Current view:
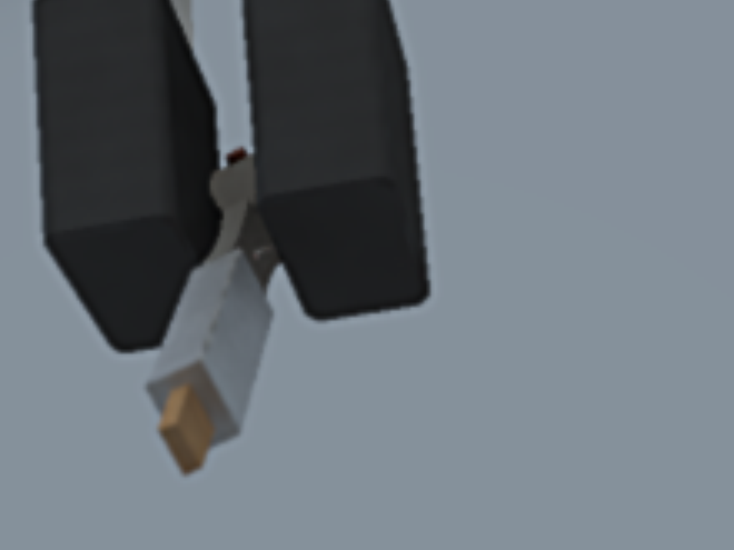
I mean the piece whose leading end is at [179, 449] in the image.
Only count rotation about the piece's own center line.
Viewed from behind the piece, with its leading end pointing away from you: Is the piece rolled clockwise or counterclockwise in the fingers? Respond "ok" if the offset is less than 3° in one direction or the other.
Clockwise
